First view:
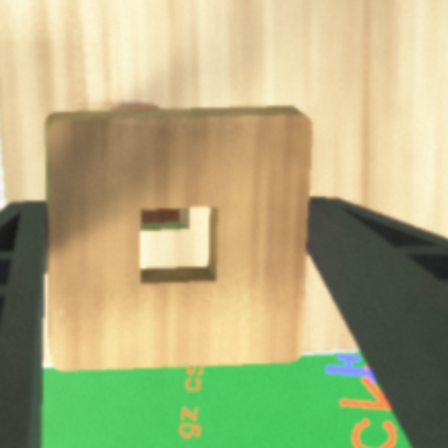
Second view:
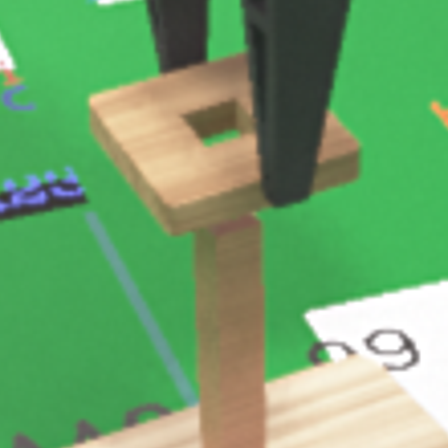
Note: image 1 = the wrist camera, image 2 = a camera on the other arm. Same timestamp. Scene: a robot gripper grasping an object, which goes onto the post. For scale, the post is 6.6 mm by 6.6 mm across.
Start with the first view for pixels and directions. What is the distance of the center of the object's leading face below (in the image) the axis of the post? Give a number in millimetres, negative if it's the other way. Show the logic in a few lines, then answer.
Leading end at (171,231), post at (160,204)
Gap along the axis ≈ 8.8 mm
Pushed straight on, it lands at (164,210)
Its miss has a component of 5.8 px down in the image
Scale that way ≈ 8.95 px/mm
Offset = 5.8 / 8.95 = 0.6 mm
Answer: 0.6
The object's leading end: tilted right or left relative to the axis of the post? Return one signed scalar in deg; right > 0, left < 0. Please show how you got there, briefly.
Leading end at (171,231)
10 mm back along its center line: (187,262)
If it were straight, that would be at (180,259)
The difference has a component of 7.3 px right
At about 10.65 px/mm, that's 7.3 / 10.65 = 0.7 mm
Its rear end leans asin(0.7 / 10) = 4° that way, so its leading end points left
Answer: -4
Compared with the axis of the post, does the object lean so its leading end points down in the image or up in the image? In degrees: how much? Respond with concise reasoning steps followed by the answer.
Leading end at (171,231)
10 mm back along its center line: (187,262)
If it were straight, that would be at (180,259)
The difference has a component of 3.1 px down in the image
At about 10.21 px/mm, that's 3.1 / 10.21 = 0.3 mm
Its rear end leans asin(0.3 / 10) = 2° that way, so its leading end points up in the image
Answer: 2 degrees up
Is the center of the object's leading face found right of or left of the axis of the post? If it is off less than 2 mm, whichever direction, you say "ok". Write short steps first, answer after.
Leading end at (171,231), post at (160,204)
Gap along the axis ≈ 8.8 mm
Pushed straight on, it lands at (164,210)
Its miss has a component of 4.5 px right
Scale that way ≈ 9.23 px/mm
Offset = 4.5 / 9.23 = 0.5 mm
Answer: ok
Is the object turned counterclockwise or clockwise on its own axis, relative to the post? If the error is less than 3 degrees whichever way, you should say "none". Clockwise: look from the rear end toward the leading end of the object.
none
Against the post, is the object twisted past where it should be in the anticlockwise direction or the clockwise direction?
clockwise
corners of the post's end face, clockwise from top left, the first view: (140,186), (178,184), (179,221), (141,223)
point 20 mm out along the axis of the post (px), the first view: (176,255)
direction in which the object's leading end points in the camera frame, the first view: [-0.06, -0.29, 0.96]
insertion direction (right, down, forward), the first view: [0.01, -0.26, 0.97]
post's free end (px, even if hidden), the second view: (226,209)
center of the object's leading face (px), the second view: (221,154)
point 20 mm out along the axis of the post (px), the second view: (222,73)
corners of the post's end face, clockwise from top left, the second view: (204,206), (233,197), (248,213), (219,222)
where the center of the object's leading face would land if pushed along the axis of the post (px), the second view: (223,212)
